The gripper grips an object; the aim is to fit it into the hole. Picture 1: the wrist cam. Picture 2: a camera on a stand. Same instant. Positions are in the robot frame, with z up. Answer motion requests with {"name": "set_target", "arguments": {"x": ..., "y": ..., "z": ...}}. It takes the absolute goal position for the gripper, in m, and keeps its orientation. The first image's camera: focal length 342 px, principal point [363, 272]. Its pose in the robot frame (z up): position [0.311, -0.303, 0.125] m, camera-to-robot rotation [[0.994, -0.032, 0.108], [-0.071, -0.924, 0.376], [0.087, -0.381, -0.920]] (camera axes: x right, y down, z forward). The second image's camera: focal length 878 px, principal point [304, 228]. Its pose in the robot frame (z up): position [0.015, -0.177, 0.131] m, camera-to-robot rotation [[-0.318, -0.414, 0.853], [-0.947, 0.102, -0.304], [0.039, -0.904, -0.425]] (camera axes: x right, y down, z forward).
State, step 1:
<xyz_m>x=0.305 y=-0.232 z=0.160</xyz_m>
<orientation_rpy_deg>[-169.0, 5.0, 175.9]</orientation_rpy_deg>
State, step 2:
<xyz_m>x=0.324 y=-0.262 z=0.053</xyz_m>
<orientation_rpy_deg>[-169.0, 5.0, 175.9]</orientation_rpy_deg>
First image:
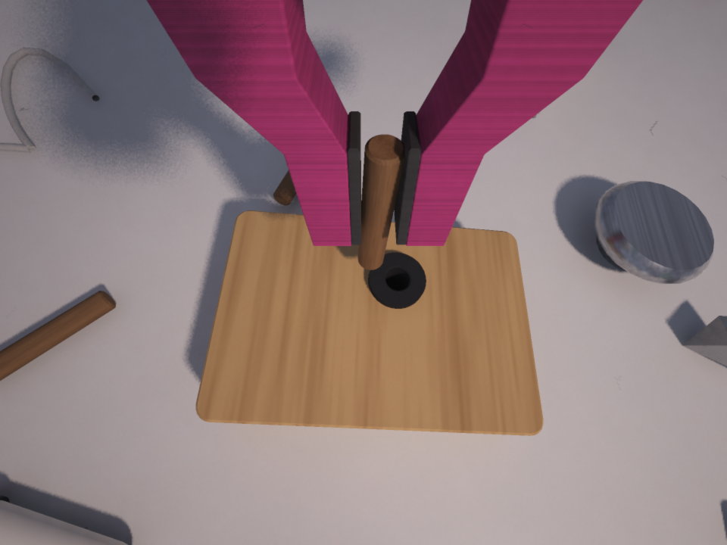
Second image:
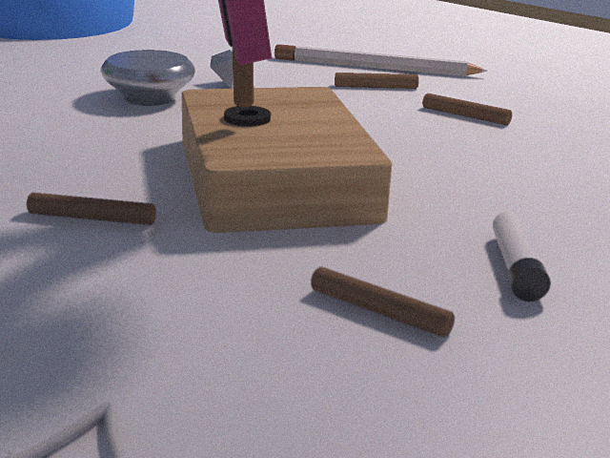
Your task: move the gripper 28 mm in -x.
{"name": "set_target", "arguments": {"x": 0.296, "y": -0.262, "z": 0.053}}
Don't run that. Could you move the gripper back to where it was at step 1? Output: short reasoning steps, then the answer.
Now at x=0.324 y=-0.262 z=0.053
Move by x=-0.019 y=0.030 z=0.107
x: 0.324 - 0.019 = 0.305
y: -0.262 + 0.030 = -0.232
z: 0.053 + 0.107 = 0.160
So: {"name": "set_target", "arguments": {"x": 0.305, "y": -0.232, "z": 0.160}}
